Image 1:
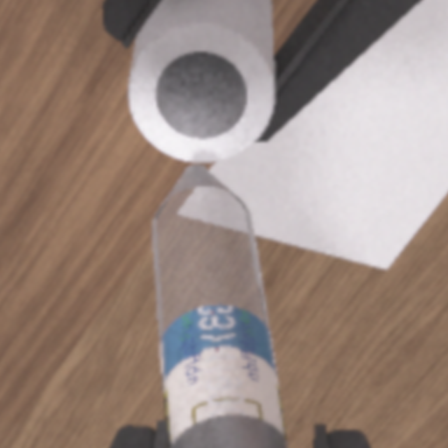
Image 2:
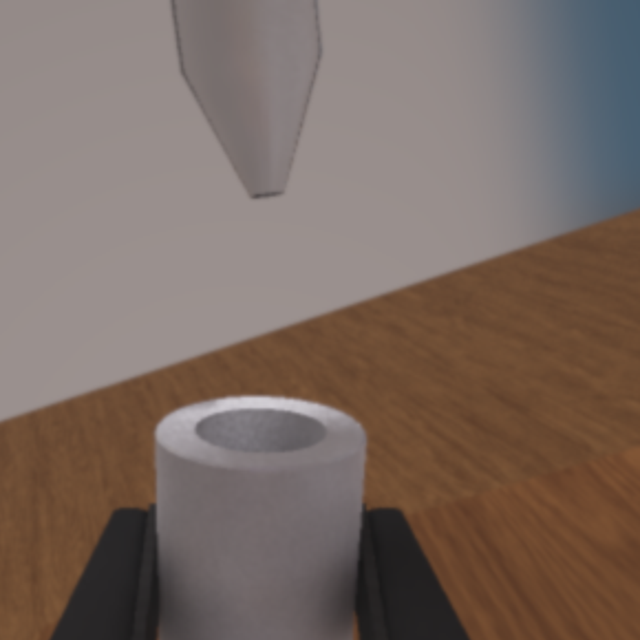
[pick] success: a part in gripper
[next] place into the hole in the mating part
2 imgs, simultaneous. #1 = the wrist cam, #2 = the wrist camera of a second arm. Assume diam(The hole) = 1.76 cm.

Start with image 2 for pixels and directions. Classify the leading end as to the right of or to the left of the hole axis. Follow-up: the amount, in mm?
0.0 mm
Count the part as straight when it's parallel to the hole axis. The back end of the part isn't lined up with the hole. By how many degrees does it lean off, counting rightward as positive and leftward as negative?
-8.5°
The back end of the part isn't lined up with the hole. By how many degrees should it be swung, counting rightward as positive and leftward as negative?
+8.5°
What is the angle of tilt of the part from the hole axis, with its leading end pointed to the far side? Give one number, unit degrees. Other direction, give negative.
-1.5
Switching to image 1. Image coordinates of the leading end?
(196, 174)
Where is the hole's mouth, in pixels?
(201, 96)
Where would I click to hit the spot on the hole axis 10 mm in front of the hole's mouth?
(199, 121)
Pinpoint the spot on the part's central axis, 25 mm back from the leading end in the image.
(206, 268)
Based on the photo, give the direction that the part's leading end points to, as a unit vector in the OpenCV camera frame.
[-0.07, -0.76, 0.64]
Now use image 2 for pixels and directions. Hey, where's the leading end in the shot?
(267, 195)
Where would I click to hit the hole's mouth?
(260, 429)
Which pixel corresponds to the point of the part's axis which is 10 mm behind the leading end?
(256, 107)
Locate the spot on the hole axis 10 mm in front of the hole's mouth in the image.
(262, 355)
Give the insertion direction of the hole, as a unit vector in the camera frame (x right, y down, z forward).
[-0.02, 0.91, 0.42]
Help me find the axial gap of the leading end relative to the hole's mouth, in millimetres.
30.0
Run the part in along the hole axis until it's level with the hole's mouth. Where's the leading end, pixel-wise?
(261, 429)
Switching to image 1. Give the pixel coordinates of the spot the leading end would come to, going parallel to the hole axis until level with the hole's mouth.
(201, 96)
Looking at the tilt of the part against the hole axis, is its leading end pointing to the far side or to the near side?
near side
